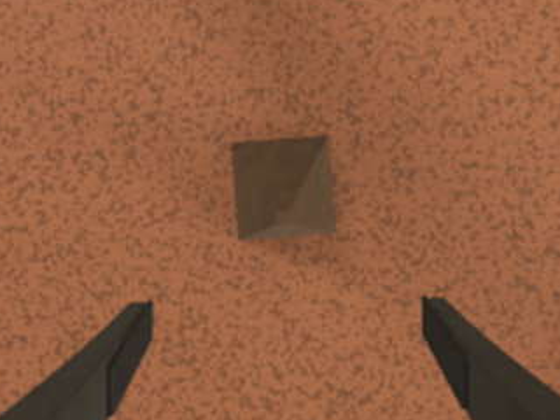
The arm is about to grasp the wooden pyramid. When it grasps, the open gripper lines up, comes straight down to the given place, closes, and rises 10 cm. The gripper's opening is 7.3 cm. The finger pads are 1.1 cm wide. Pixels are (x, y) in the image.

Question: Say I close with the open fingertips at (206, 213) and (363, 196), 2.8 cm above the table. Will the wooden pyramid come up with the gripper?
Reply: Yes.
